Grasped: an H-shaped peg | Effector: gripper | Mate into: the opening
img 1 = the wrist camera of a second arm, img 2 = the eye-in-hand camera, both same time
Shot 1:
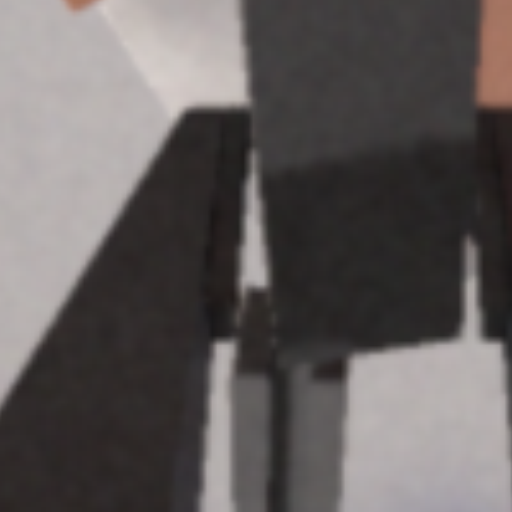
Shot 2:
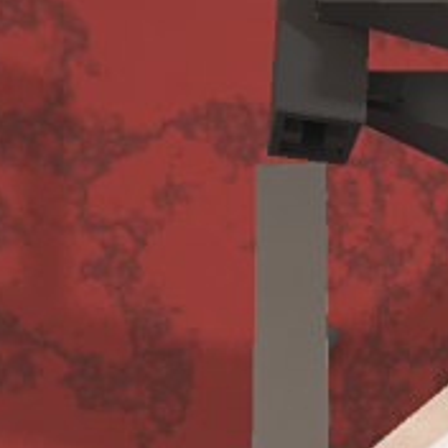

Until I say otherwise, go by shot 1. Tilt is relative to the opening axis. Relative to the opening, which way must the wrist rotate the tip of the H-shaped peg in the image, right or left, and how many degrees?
Left, 4 degrees
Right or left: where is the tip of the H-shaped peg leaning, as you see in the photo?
right
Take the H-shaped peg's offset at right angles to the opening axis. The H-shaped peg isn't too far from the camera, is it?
Yes, it is.
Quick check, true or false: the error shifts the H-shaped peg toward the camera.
False
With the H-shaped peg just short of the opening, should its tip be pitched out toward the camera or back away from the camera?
Out toward the camera
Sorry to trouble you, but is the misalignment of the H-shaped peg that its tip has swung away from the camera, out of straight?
Yes
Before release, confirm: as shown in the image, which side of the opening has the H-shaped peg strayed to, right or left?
Left
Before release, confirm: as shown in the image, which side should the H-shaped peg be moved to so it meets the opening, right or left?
Right
